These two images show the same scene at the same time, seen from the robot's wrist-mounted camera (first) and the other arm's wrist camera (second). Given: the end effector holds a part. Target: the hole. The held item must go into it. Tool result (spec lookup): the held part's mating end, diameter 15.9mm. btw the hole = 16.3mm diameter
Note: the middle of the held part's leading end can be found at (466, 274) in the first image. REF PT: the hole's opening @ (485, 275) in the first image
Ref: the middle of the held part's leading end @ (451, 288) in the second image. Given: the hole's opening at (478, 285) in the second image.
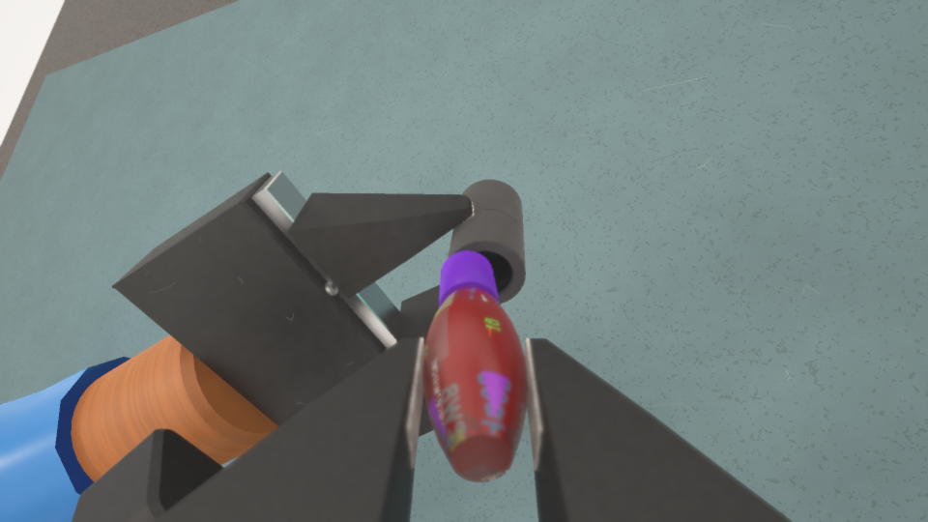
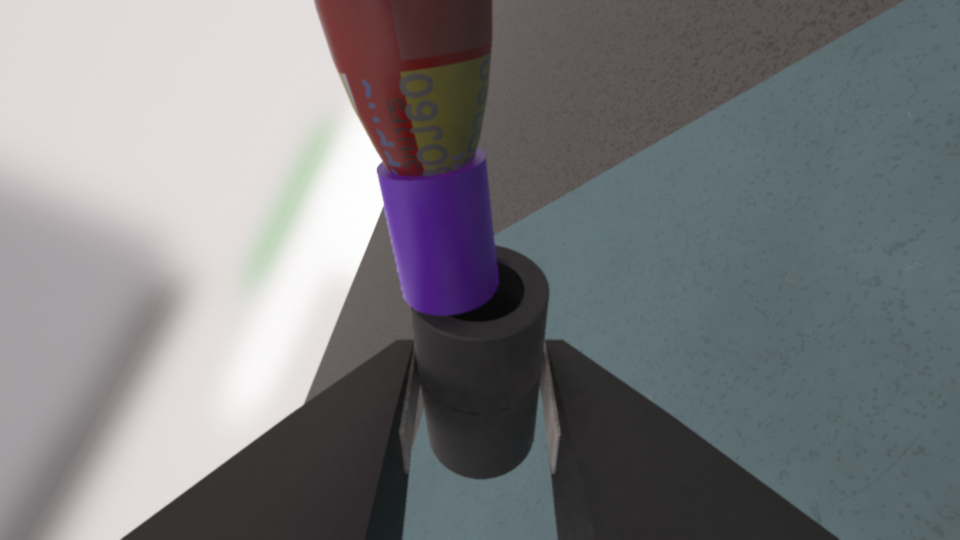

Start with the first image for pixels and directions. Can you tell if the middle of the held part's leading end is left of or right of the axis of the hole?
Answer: Left
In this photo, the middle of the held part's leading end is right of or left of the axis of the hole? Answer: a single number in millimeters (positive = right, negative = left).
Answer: -5.6
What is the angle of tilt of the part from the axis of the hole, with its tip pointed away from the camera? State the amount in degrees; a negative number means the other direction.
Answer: 10
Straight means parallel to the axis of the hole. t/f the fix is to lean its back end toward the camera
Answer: false
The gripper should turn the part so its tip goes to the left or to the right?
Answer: So the tip goes to the right.
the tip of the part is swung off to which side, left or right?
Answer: left
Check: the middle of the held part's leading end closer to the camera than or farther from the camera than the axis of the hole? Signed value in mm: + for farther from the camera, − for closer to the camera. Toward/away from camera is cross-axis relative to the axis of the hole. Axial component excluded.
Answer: -1.5
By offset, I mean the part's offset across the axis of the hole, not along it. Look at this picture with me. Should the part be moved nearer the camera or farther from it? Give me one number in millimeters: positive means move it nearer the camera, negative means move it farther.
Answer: -1.5 mm
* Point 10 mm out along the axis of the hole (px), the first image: (483, 294)
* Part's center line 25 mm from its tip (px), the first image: (469, 315)
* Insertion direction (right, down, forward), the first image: [0.08, -0.54, 0.84]
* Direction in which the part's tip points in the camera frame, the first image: [-0.03, -0.39, 0.92]
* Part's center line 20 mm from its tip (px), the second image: (432, 173)
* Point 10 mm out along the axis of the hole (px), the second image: (477, 240)
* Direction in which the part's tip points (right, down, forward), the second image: [0.10, 0.86, 0.50]
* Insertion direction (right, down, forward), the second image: [0.01, 0.76, 0.65]
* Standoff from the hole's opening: 2.8 mm
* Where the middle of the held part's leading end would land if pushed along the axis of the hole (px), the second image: (452, 301)
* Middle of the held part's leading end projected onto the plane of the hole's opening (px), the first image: (467, 269)
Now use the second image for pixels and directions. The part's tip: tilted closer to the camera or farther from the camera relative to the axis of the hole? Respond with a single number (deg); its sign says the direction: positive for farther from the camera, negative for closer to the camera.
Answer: -11
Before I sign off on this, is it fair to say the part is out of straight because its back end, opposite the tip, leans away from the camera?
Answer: Yes
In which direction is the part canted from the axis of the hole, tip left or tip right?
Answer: Right
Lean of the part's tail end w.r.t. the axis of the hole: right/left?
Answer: Left
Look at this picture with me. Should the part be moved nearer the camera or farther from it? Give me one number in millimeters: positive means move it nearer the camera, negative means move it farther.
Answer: -3.5 mm
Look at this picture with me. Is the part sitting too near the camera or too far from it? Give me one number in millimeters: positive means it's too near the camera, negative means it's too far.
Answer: +3.5 mm
